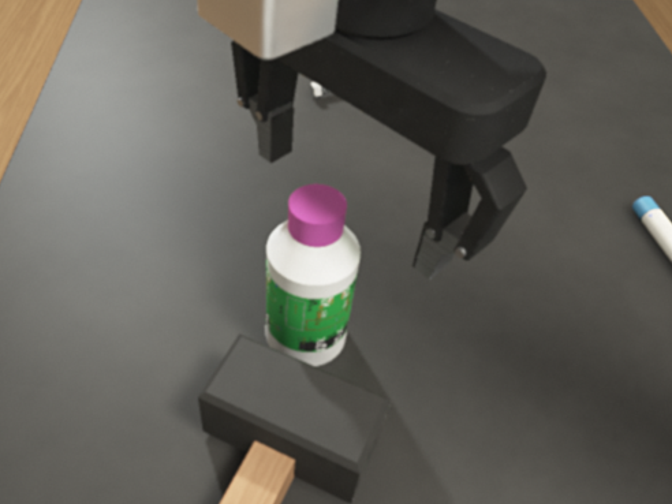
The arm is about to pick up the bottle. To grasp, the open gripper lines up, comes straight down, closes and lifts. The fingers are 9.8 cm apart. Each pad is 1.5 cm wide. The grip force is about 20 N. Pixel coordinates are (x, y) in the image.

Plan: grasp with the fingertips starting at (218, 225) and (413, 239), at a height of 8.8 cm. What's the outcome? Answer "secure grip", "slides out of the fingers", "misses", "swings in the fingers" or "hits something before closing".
secure grip
